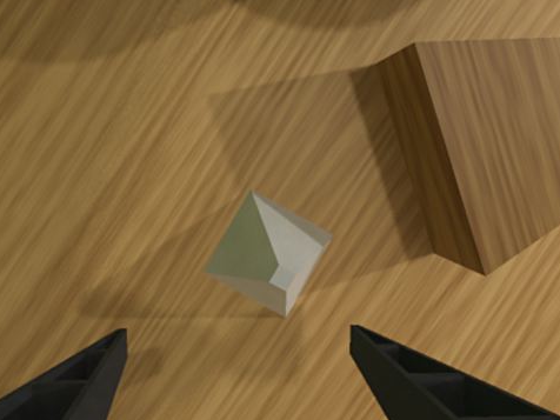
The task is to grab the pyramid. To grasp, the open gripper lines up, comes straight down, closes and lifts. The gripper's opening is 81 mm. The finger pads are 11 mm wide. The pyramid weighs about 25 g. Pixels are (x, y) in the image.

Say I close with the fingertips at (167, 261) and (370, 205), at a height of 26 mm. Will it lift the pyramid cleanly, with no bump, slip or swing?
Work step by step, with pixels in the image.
Way in: clear.
The fingers overlap it by 5 mm from their tips.
They meet a corner or a slope.
That's too steep for friction to hold.
Answer: No
